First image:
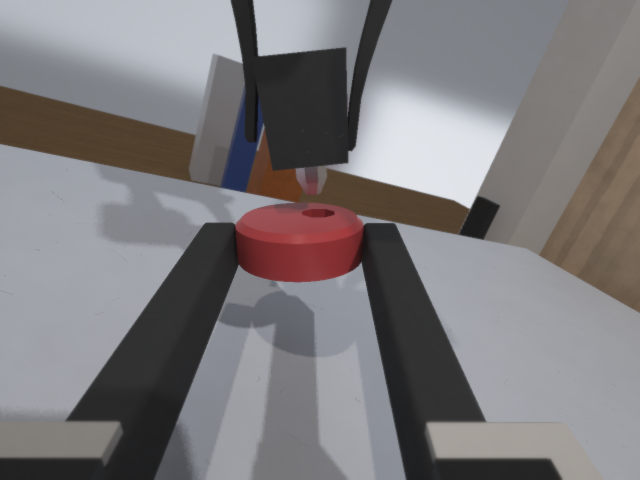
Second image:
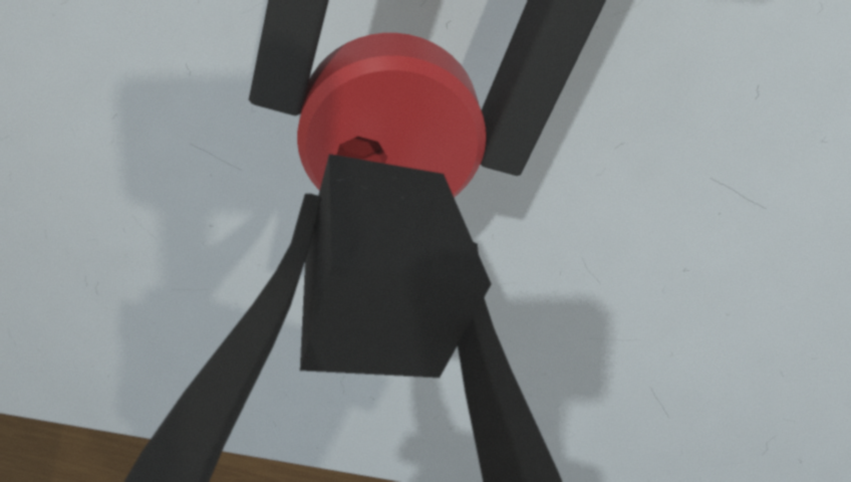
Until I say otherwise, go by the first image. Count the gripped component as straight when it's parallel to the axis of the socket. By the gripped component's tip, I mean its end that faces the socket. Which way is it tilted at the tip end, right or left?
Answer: right
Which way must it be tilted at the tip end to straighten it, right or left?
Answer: left
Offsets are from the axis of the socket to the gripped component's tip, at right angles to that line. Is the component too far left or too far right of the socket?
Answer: left
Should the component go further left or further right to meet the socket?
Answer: right
